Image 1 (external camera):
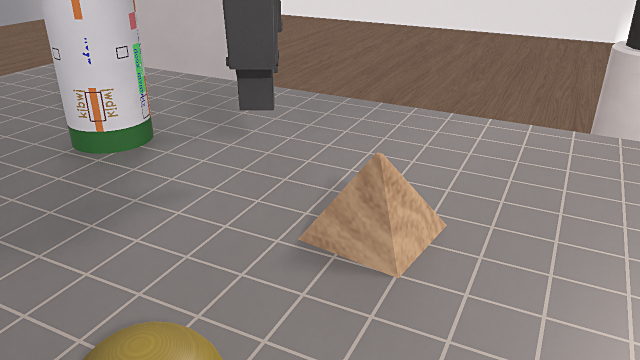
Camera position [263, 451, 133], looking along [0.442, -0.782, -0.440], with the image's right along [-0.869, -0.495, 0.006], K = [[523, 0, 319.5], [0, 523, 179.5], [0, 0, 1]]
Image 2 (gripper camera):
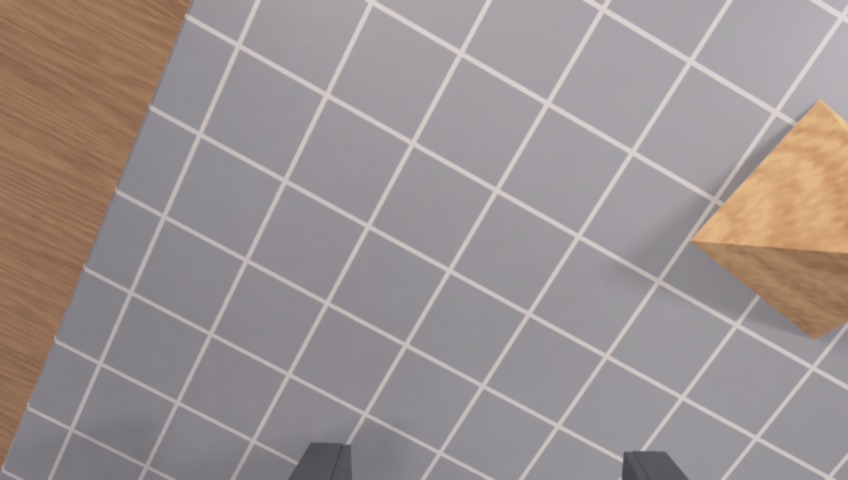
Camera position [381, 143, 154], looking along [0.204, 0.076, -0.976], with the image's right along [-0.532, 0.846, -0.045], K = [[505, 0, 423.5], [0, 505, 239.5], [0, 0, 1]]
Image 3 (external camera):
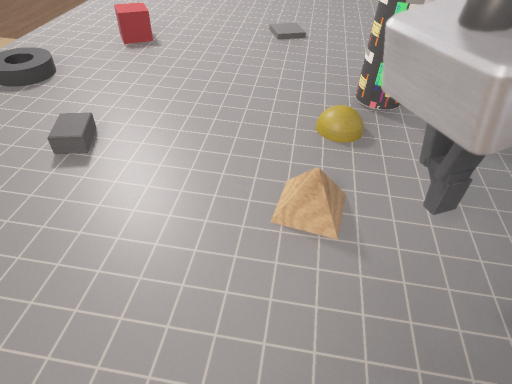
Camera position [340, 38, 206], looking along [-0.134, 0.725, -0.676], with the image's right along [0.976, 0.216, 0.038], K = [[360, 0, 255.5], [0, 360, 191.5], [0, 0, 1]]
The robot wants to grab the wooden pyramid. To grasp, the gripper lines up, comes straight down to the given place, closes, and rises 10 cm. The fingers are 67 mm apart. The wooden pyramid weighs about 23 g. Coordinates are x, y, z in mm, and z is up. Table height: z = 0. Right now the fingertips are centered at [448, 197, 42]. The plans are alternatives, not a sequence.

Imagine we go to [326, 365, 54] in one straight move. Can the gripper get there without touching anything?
Yes.

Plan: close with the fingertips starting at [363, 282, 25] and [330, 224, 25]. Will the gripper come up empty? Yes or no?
Yes

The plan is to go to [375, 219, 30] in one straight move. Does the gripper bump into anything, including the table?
Yes

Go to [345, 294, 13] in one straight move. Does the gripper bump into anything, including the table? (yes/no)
yes

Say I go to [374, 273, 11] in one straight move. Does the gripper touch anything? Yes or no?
No

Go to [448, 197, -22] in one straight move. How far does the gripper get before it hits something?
About 43 mm
